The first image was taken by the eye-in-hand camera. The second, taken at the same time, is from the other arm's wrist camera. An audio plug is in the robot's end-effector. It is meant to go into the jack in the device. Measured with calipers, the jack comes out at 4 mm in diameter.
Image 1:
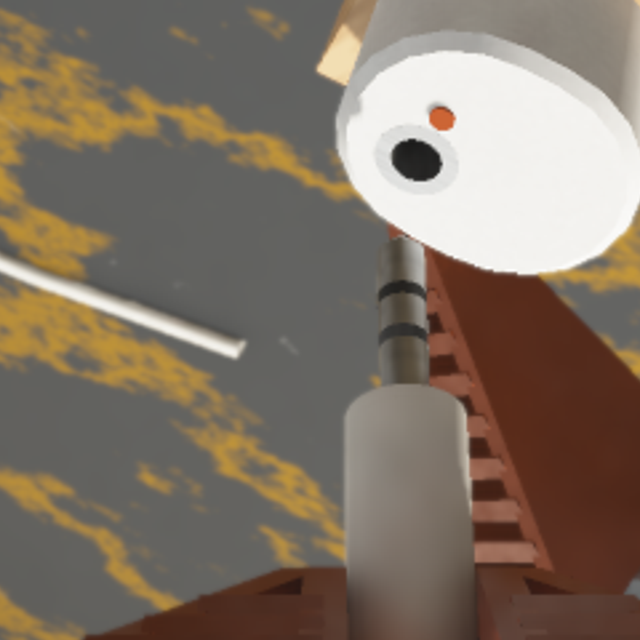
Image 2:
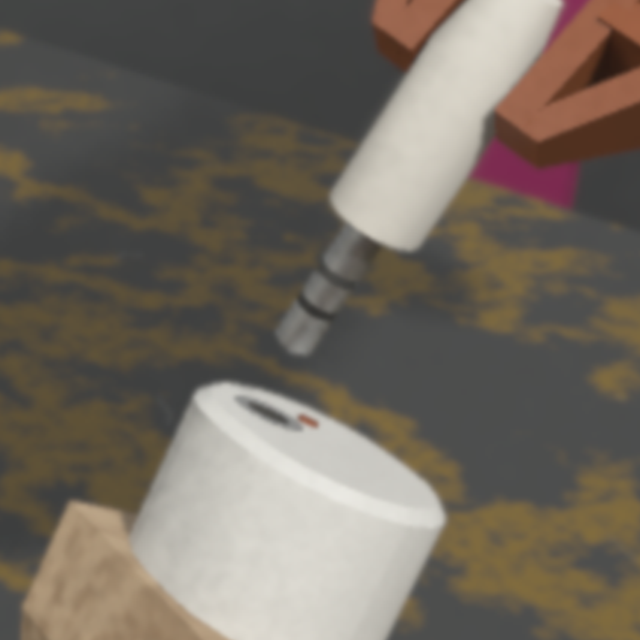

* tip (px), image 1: [400, 246]
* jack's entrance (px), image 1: [416, 160]
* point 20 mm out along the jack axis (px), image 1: [361, 349]
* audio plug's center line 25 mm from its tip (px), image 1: [410, 576]
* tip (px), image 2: [290, 345]
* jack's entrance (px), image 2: [268, 413]
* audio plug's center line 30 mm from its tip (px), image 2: [482, 58]
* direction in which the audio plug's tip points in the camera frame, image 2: [-0.39, 0.80, 0.45]
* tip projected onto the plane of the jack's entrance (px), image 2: [257, 415]
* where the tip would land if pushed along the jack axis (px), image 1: [417, 186]

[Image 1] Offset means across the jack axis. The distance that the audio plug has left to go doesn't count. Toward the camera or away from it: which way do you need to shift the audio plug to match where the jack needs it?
Toward

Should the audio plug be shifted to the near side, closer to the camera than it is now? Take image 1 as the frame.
Yes

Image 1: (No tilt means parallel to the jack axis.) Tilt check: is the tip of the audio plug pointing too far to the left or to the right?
left

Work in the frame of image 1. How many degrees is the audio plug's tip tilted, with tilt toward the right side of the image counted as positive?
-15°

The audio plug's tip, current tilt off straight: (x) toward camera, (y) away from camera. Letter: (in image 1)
x

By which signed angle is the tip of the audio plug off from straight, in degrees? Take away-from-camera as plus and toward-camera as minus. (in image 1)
-9°
